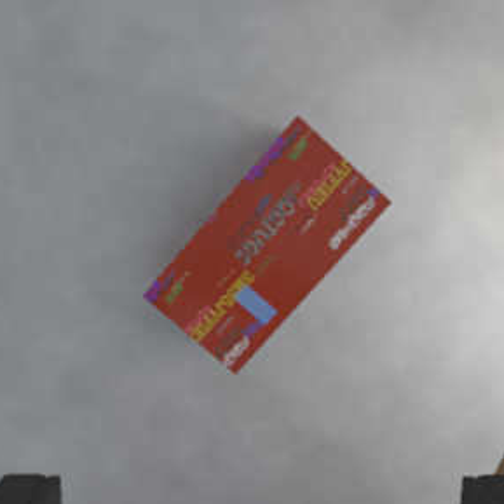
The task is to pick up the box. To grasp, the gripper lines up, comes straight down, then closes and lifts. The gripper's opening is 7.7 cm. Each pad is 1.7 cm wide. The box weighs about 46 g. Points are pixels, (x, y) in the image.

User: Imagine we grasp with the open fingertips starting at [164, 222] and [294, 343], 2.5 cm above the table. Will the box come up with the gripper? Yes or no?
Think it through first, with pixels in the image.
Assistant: Way in: clear.
The fingers overlap it by 1.5 cm from their tips.
Width at the pads: 5.0 cm
Once gripped, the pads press on it head-on.
Weight: about 46 g
Center of mass: [260, 246], 2.0 cm horizontally from the middle of where it's gripped
The pads can hold that.
Answer: Yes
